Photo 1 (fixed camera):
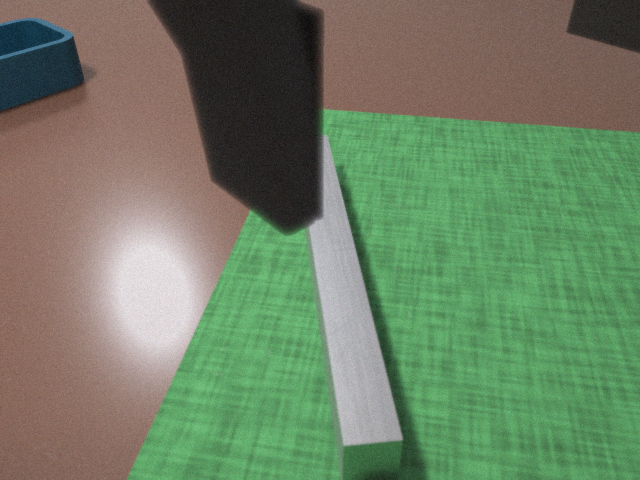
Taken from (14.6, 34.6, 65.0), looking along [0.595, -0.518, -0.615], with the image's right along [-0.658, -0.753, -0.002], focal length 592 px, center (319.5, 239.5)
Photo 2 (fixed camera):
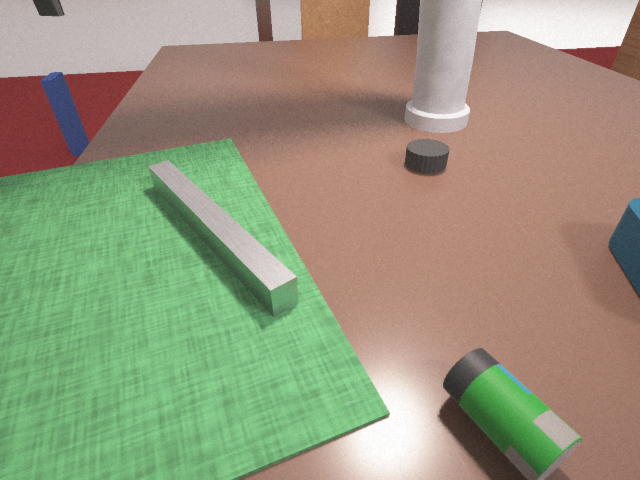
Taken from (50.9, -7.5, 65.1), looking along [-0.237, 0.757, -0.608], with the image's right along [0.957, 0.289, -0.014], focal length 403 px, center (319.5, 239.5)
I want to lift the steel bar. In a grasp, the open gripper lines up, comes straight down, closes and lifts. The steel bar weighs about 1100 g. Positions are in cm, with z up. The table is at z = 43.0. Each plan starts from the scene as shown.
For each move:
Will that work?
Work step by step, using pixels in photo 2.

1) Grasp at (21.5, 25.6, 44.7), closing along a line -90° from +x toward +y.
Open fingertips: (126, 188) and (178, 150)
Their height above the table: 1.7 cm
Way in: clear.
The fingers overlap it by 1.1 cm from their tips.
They only catch its edge, so the first finger pushes it aside.
Answer: No.

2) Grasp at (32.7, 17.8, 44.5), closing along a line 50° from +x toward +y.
Open fingertips: (157, 242) and (256, 208)
Their height above the table: 1.5 cm
Way in: clear.
The fingers overlap it by 1.3 cm from their tips.
Width at the pads: 2.3 cm
Once gripped, the pads press on it head-on.
Weight: about 1100 g
Center of mass: (210, 223), 0.3 cm horizontally from the middle of where it's gripped
The pads can hold that.
Answer: Yes.

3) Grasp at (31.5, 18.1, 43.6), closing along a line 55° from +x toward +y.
Open fingertips: (150, 248) and (245, 210)
Their height above the table: 0.6 cm
Way in: clear.
The fingers overlap it by 2.1 cm from their tips.
Width at the pads: 2.1 cm
Once gripped, the pads press on it head-on.
Weight: about 1100 g
Center of mass: (210, 223), 0.9 cm horizontally from the middle of where it's gripped
The pads can hold that.
Answer: Yes.

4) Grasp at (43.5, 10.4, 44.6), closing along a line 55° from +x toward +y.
Open fingertips: (236, 340) and (347, 277)
Their height above the table: 1.6 cm
Way in: clear.
Between the pads: nothing. They close 0.5 cm to the side of it.
Answer: No.

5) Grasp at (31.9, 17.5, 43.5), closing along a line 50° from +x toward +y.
Open fingertips: (150, 251) and (249, 217)
Their height above the table: 0.5 cm
Way in: clear.
The fingers overlap it by 2.2 cm from their tips.
Width at the pads: 2.2 cm
Once gripped, the pads press on it head-on.
Weight: about 1100 g
Center of mass: (210, 223), 0.1 cm horizontally from the middle of where it's gripped
The pads can hold that.
Answer: Yes.
